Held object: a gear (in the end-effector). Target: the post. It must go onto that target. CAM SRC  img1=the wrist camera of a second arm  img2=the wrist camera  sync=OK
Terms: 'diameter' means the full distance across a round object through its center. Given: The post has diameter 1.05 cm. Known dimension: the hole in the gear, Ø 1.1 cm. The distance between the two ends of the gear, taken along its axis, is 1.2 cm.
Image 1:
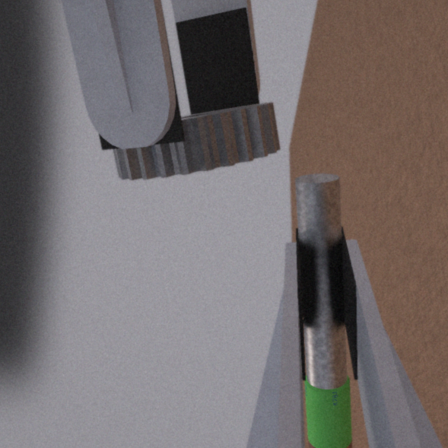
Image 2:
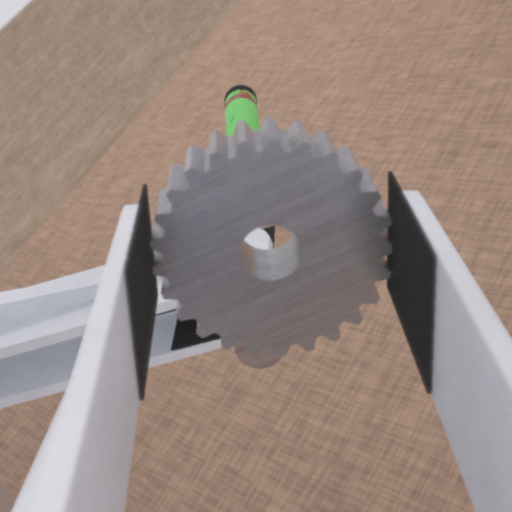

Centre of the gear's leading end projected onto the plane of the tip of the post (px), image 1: (201, 174)
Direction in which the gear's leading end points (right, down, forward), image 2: [0.07, -0.33, 0.94]
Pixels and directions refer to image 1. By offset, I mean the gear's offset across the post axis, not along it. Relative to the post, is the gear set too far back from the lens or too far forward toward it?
Too far back from the lens, 16.2 mm.
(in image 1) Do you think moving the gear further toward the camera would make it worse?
No
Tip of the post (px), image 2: (259, 349)
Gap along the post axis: 3.4 mm
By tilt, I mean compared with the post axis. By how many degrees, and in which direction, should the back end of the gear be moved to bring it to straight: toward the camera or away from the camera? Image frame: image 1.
3°, toward the camera
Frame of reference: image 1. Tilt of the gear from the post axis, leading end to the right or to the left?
Right
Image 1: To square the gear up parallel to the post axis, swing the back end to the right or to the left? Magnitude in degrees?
5° right
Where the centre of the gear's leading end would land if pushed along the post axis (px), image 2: (265, 215)
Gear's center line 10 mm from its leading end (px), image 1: (193, 124)
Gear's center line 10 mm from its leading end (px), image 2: (269, 247)
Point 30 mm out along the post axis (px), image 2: (267, 458)
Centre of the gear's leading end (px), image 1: (200, 161)
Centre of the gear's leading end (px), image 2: (266, 224)
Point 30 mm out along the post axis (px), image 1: (310, 48)
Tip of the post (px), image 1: (317, 178)
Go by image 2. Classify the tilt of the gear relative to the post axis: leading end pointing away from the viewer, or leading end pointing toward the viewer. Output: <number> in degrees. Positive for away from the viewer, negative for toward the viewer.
6
